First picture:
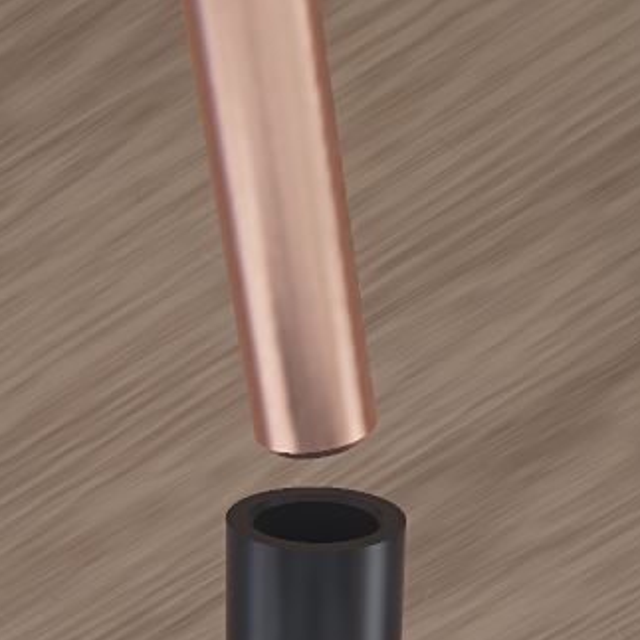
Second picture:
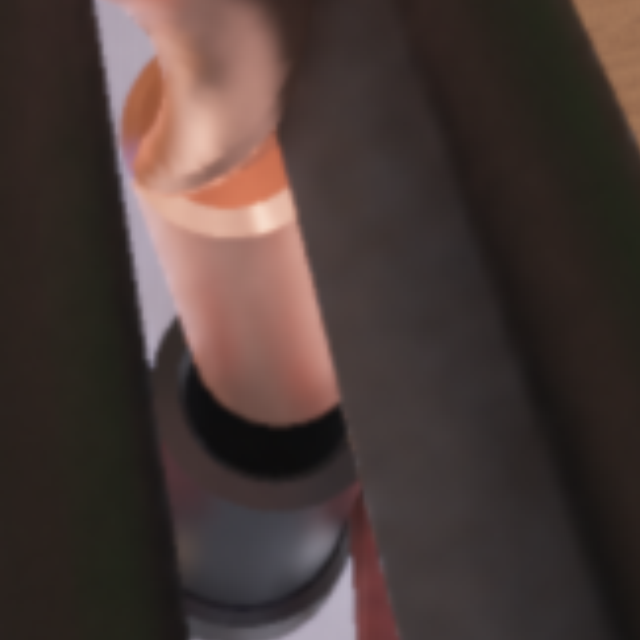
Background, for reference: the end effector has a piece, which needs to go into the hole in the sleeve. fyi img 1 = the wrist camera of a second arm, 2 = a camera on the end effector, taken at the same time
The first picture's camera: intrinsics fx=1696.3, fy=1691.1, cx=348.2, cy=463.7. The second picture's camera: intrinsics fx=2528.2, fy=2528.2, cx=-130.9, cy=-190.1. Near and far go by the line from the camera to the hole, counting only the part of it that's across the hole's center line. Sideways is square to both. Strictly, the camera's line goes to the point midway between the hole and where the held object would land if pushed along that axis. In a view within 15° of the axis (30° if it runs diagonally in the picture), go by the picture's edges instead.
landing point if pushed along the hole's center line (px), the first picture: [316, 513]
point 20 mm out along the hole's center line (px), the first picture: [320, 298]
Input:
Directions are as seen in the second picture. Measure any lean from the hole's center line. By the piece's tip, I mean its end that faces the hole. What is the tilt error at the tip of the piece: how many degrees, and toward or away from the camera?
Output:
8° away from the camera
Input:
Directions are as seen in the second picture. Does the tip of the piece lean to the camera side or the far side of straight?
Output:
It leans to the far side, by 8°.
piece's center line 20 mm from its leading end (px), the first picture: [284, 220]
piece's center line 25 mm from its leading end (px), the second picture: [254, 238]
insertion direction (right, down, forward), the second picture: [0.04, 0.50, 0.86]
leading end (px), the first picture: [317, 438]
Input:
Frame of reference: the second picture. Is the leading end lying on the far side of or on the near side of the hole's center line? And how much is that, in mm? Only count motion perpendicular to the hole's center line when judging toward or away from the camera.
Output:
far side, 1.0 mm
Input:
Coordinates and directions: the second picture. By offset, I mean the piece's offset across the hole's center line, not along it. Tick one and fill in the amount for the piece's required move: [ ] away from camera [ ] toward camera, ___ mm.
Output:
Toward camera, 1.0 mm
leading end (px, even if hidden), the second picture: [278, 343]
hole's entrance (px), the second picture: [269, 392]
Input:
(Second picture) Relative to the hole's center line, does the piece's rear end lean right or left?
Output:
left
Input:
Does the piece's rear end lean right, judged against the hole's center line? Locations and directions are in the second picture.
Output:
no
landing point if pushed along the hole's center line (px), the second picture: [268, 377]
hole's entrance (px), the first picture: [316, 517]
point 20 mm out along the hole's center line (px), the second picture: [301, 291]
